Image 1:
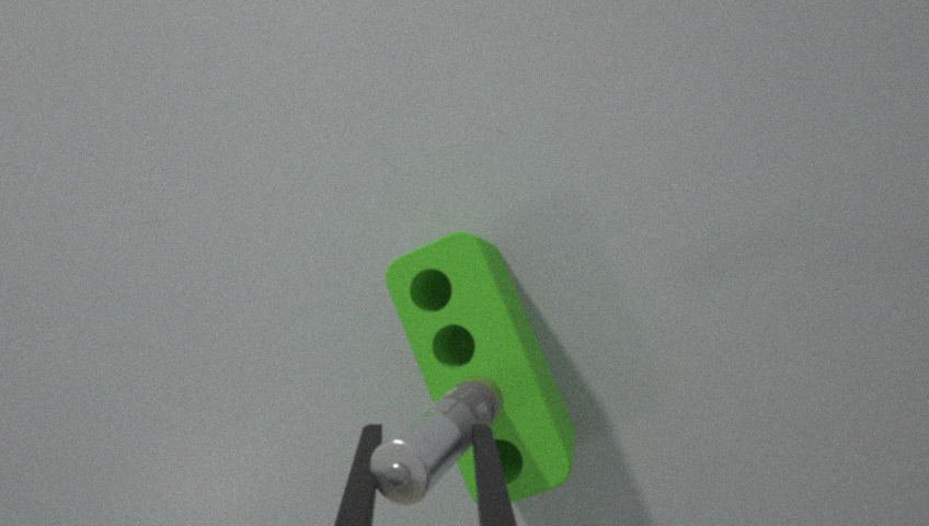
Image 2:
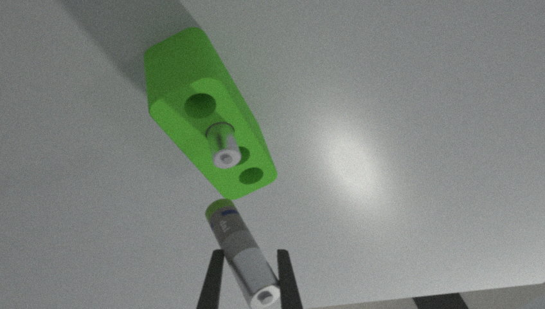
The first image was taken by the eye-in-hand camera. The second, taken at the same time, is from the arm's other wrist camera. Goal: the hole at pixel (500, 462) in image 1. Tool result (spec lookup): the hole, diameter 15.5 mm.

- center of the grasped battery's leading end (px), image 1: (480, 398)
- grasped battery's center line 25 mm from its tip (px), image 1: (445, 430)
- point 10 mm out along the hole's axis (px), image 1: (496, 470)
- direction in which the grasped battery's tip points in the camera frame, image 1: [0.37, -0.12, 0.92]
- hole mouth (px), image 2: (200, 106)
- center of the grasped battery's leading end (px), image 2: (219, 210)
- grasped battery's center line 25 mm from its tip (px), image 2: (240, 248)
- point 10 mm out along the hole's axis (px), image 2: (203, 119)
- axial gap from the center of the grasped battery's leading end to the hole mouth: 41.5 mm
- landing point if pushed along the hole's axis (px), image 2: (205, 148)
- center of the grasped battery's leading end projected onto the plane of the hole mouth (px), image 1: (500, 378)
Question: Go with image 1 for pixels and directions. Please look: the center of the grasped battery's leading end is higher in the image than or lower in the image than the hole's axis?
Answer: higher
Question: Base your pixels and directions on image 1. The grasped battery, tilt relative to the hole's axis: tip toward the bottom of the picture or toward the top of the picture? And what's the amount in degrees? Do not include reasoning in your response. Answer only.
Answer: 9° up
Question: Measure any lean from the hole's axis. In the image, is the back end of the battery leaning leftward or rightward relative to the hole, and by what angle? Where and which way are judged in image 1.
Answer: Leftward, 10°
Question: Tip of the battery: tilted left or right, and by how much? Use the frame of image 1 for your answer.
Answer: Right by 10°
